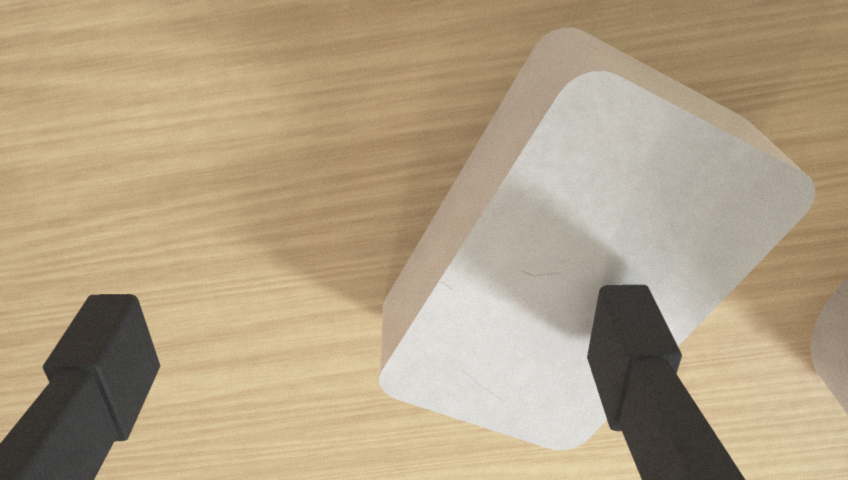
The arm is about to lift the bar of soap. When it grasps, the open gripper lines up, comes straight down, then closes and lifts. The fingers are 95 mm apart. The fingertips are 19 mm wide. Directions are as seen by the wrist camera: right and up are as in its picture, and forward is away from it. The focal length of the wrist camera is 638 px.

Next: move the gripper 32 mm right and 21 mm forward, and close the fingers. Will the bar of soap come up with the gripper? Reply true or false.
true

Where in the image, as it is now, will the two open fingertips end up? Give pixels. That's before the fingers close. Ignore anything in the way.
(316, 318) and (699, 311)

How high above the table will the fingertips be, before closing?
13 mm
